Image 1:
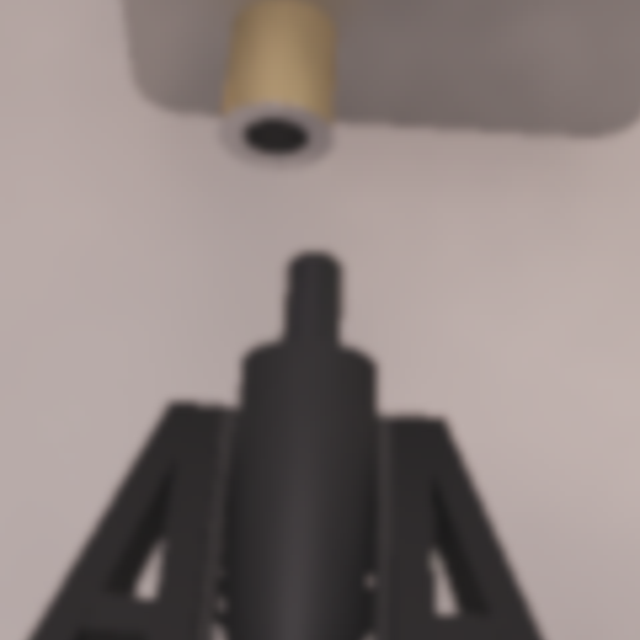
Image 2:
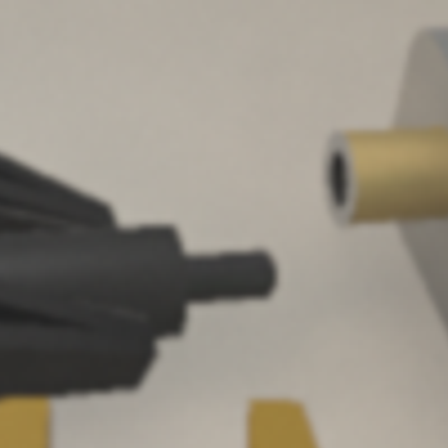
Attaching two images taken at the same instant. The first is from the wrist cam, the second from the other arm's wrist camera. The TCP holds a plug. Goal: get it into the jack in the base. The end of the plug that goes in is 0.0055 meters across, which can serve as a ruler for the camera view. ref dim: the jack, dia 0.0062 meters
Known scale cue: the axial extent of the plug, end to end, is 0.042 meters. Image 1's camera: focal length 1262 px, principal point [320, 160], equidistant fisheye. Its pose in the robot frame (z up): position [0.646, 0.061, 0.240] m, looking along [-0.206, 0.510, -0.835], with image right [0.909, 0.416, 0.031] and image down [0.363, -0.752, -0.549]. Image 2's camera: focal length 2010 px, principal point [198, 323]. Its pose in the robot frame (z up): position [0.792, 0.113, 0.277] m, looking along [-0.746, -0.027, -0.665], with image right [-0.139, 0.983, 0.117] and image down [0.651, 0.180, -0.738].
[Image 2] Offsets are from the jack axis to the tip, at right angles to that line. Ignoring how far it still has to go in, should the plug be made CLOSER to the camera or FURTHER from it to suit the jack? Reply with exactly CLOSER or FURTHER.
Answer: CLOSER
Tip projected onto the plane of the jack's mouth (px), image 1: [319, 193]
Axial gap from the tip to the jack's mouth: 7.3 mm
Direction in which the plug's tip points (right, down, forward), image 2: [0.96, -0.07, 0.25]
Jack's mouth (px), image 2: [339, 178]
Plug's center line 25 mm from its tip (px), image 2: [45, 290]
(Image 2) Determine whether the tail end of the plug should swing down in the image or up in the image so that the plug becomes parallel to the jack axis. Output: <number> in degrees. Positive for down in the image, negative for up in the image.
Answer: 0
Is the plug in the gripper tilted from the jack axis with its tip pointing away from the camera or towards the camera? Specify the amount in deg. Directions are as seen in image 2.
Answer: 0°
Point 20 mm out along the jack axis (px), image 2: [159, 189]
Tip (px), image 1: [315, 259]
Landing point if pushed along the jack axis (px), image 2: [336, 269]
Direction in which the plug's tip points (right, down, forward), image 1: [0.05, -0.83, 0.55]
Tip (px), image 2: [272, 273]
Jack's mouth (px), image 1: [275, 136]
